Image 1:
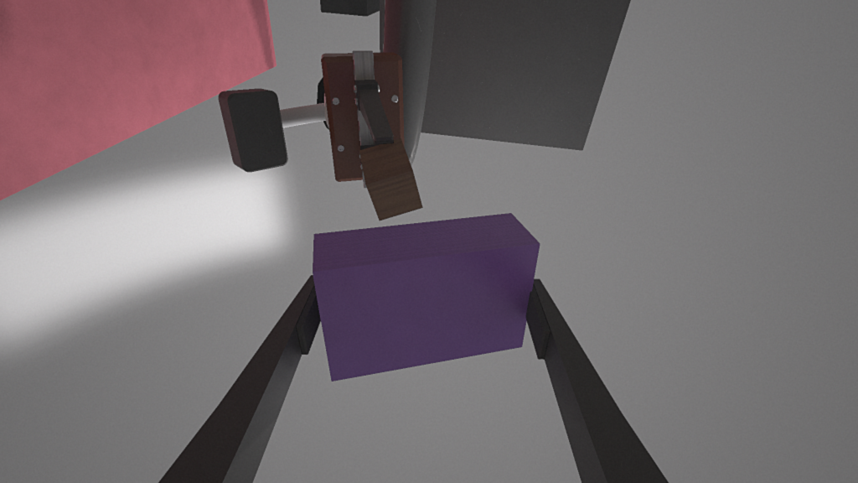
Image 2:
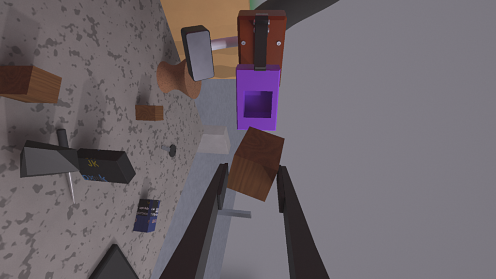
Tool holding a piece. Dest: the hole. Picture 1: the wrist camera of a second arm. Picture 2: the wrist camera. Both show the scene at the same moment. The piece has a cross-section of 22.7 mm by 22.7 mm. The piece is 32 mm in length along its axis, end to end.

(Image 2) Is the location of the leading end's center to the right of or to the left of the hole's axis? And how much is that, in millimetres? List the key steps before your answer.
Leading end at [261, 147], hole at [257, 104]
Gap along the axis ≈ 70.5 mm
Pushed straight in, it lands at [261, 106]
Its miss has a component of 4.4 px to the right
Scale that way ≈ 1.1 px/mm
Offset = 4.4 / 1.1 = 4.0 mm
Final answer: right, 4.0 mm
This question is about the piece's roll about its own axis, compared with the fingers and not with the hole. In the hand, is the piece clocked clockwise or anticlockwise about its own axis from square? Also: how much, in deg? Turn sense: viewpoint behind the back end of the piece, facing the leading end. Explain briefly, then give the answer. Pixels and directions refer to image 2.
Across its leading end, its midline runs from [245, 141] to [278, 153]
Square in the fingers, that would run from [244, 144] to [279, 149]
So it's rolled about 14° clockwise
Final answer: clockwise, 14°
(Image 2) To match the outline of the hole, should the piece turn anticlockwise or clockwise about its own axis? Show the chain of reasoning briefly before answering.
Across its leading end, its midline runs from [245, 141] to [278, 153]
Matched to the hole, that would run from [244, 144] to [279, 149]
So it's rolled about 14° clockwise
Final answer: anticlockwise
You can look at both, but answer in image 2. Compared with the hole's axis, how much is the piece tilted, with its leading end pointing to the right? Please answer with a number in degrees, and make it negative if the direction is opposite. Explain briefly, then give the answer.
Leading end at [261, 147]
30 mm back along its center line: [251, 176]
If it were straight, that would be at [261, 177]
The difference has a component of 10.7 px to the left
At about 1.93 px/mm, that's 10.7 / 1.93 = 5.5 mm
Its back end leans asin(5.5 / 30) = 11° that way, so its leading end points to the right
Final answer: 11
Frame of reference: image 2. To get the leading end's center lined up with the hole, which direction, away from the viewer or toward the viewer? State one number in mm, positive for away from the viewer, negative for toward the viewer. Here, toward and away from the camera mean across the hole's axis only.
-1.7
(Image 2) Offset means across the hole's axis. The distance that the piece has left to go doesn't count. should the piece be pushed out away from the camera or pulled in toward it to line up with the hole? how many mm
pulled in toward the camera, 1.7 mm
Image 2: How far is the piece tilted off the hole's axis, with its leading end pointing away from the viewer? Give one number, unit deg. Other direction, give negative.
0
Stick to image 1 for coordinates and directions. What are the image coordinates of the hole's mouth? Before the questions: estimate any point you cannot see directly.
[425, 274]
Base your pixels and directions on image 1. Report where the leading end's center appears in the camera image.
[395, 196]
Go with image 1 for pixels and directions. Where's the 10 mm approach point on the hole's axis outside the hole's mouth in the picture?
[418, 257]
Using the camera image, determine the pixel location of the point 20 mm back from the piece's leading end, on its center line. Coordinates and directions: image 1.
[389, 174]
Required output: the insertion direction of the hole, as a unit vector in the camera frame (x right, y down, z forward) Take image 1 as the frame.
[0.23, 0.49, -0.84]
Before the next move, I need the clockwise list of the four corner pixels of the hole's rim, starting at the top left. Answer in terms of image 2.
[243, 90], [272, 91], [271, 118], [243, 117]
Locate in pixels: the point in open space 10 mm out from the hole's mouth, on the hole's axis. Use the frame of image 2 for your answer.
[257, 108]
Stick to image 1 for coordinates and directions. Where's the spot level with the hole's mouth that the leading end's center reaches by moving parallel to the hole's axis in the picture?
[430, 283]
